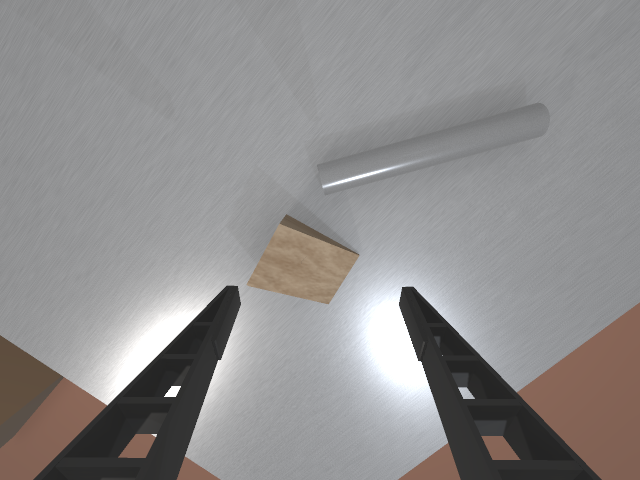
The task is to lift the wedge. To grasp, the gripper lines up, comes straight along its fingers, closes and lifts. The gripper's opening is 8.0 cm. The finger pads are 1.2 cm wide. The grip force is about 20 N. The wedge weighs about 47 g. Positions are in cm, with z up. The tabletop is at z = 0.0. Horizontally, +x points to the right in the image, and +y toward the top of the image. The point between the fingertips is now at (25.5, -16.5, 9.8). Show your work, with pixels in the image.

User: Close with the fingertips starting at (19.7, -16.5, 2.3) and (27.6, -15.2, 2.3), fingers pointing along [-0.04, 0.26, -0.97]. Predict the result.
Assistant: Open fingertips: (243, 250) and (348, 235)
Their height above the table: 2.3 cm
Way in: clear.
The fingers overlap it by 1.8 cm from their tips.
They meet a corner or a slope.
That's too steep for friction to hold.
Answer: It slips out of the fingers as they lift.
